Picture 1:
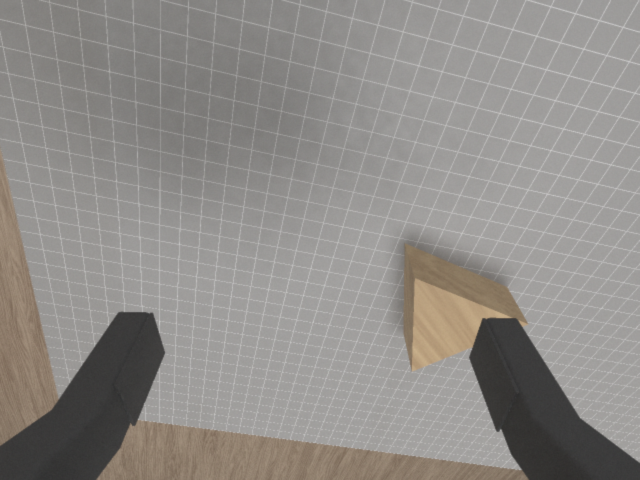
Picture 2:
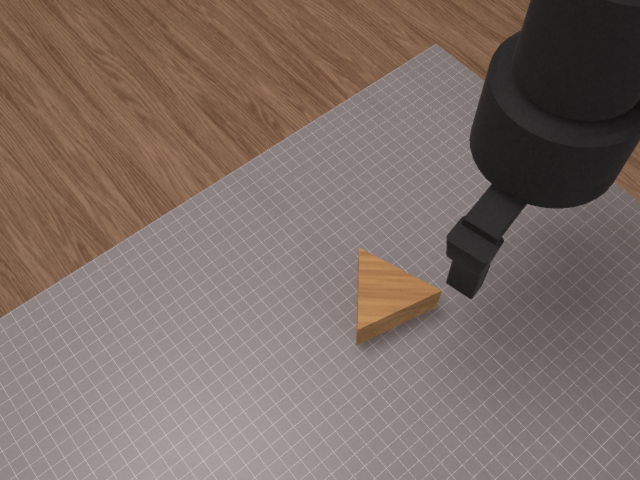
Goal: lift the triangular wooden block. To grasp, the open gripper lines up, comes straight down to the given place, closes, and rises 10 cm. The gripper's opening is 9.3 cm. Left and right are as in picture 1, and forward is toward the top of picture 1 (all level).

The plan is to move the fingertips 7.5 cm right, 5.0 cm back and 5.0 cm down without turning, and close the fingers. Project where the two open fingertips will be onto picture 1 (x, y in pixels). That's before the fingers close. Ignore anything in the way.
(379, 327) and (578, 330)

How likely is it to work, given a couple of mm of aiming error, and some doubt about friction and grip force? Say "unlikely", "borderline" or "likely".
borderline
